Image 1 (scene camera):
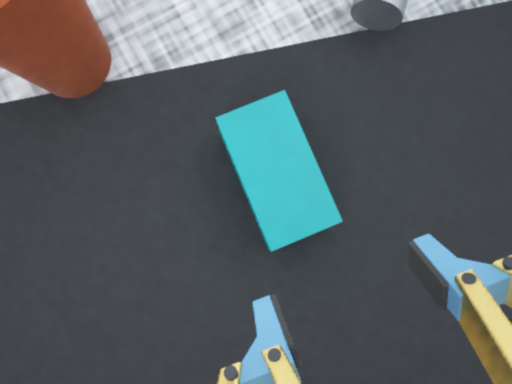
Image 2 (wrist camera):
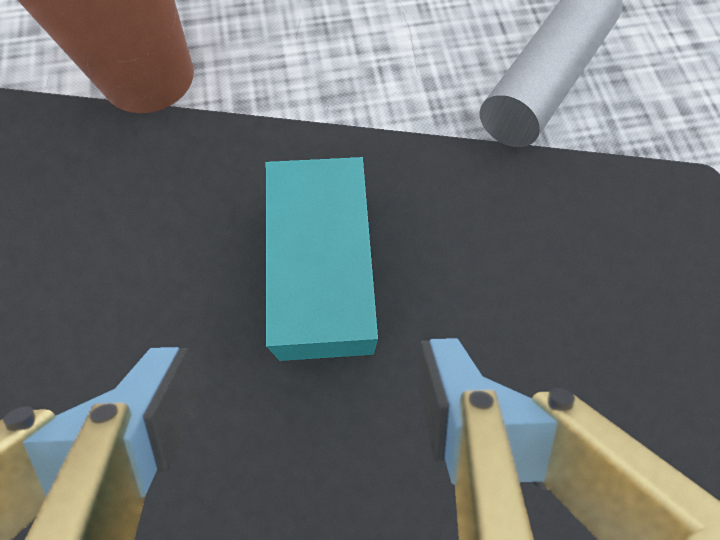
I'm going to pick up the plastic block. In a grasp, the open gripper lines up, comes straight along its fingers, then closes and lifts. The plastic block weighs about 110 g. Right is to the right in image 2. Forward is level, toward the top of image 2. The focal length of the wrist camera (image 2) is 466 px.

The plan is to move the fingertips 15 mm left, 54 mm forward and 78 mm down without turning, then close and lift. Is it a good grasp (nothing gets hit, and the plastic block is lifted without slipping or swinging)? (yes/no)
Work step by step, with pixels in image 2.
Open fingertips: (230, 271) and (354, 267)
Their height above the table: 18 mm
Way in: a finger hits the plastic block at (376, 319).
Answer: no
